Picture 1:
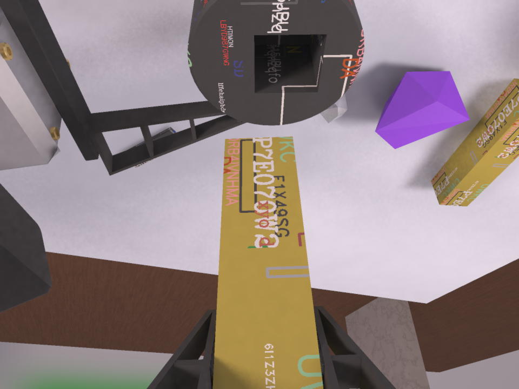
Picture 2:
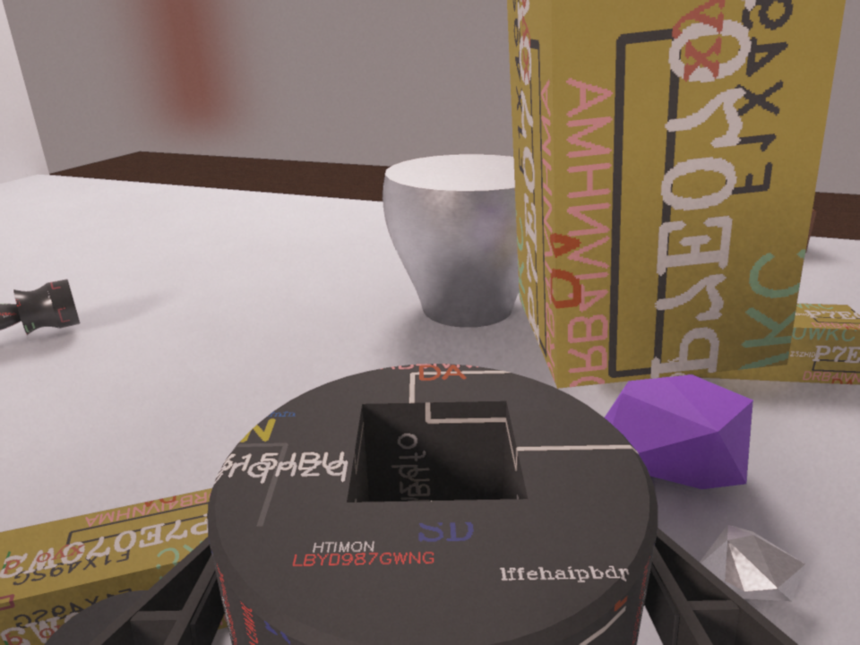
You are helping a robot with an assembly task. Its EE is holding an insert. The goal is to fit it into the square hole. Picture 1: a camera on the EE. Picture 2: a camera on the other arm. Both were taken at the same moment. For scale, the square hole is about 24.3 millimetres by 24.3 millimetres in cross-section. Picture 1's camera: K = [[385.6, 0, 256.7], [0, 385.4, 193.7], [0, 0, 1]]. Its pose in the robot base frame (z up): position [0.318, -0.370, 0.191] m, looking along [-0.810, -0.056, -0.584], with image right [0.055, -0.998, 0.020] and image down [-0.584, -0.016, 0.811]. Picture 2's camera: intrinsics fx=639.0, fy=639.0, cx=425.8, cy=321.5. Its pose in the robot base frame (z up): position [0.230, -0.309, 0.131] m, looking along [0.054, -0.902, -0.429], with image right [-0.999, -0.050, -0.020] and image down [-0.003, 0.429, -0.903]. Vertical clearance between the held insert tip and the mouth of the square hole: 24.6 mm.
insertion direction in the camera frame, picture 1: [-0.02, -0.81, 0.58]
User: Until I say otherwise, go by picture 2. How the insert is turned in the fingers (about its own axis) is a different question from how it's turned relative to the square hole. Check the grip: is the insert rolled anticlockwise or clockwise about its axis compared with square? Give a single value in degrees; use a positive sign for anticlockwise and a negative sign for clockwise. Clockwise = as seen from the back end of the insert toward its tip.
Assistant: 0
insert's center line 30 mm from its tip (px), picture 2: (645, 55)
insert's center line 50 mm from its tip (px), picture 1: (264, 284)
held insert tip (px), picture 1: (259, 161)
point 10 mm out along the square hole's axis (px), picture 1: (290, 83)
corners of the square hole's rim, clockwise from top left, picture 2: (361, 403), (506, 400), (528, 499), (346, 502)
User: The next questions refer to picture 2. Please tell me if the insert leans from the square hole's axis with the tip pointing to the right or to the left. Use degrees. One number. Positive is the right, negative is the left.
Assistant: +5
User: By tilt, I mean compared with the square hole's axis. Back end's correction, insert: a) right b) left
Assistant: a
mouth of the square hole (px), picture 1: (288, 65)
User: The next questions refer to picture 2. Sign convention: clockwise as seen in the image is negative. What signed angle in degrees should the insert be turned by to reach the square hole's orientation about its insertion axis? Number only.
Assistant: -2
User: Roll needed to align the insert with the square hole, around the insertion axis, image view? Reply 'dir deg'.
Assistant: cw 2
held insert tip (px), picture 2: (634, 327)
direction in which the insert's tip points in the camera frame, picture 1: [-0.02, -0.76, 0.65]
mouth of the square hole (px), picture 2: (435, 446)
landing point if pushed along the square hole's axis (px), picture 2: (612, 490)
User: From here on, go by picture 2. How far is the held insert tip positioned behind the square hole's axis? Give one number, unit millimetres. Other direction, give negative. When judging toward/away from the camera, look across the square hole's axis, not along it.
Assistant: -7
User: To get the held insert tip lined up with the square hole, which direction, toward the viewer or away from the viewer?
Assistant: away
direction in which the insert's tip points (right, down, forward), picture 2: [0.10, 0.90, 0.43]
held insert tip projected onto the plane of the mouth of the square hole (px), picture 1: (258, 115)
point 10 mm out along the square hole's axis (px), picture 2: (434, 389)
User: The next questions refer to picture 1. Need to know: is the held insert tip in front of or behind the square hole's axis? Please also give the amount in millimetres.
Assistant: behind, 23 mm
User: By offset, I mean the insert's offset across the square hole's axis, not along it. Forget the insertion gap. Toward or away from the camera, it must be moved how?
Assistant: Toward the camera
